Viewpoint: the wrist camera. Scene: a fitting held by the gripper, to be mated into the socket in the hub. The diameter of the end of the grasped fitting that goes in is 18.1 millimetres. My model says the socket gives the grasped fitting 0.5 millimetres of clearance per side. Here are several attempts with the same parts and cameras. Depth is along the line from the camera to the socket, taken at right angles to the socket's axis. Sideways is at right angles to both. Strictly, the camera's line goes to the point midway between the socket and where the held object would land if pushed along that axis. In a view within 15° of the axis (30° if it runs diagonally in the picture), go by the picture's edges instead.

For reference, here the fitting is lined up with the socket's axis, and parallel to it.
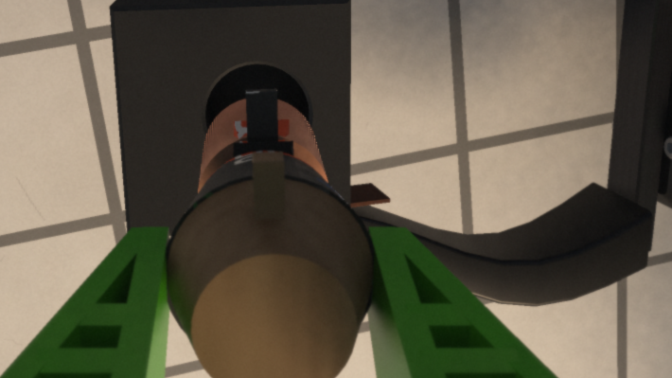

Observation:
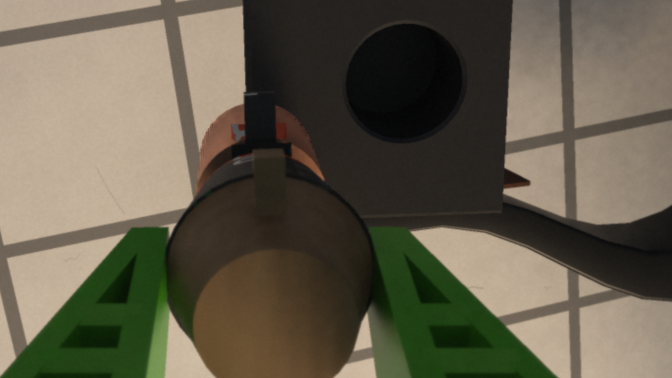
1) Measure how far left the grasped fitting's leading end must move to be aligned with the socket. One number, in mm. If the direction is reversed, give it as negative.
-27
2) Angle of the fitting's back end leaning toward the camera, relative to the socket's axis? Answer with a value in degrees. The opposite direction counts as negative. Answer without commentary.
0
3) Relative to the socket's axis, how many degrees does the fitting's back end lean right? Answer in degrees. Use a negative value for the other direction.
0
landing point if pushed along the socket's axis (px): x=255, y=148
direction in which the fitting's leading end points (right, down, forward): [-0.01, -0.28, 0.96]

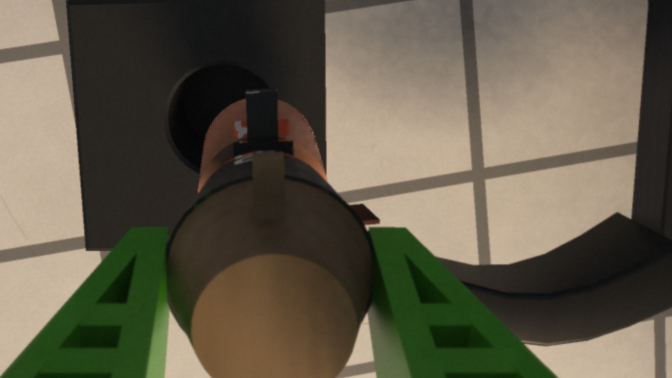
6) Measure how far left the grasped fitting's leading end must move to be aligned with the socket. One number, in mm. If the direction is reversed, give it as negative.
7
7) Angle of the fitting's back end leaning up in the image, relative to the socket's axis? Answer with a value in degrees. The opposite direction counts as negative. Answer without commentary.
-3
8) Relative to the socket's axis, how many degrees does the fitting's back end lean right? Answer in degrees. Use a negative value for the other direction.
4
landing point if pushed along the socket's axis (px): x=262, y=139
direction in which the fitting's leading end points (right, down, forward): [0.00, -0.30, 0.95]
